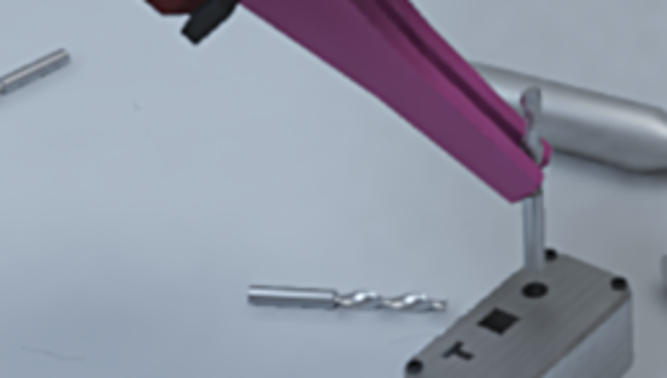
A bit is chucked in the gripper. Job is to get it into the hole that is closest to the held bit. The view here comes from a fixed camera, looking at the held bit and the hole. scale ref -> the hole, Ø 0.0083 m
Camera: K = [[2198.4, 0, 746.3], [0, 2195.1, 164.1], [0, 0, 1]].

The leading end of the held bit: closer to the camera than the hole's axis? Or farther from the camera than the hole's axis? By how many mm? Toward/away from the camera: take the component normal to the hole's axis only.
Farther, 0.6 mm
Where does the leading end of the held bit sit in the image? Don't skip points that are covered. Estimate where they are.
(534, 267)
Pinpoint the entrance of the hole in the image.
(534, 290)
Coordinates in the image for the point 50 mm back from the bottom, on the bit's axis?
(531, 130)
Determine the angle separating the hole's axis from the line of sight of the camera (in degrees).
52°
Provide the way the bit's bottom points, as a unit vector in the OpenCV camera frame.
[-0.04, 0.82, 0.58]
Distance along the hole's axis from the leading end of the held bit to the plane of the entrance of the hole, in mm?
8.4 mm
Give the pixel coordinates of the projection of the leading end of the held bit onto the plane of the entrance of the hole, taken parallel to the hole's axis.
(535, 289)
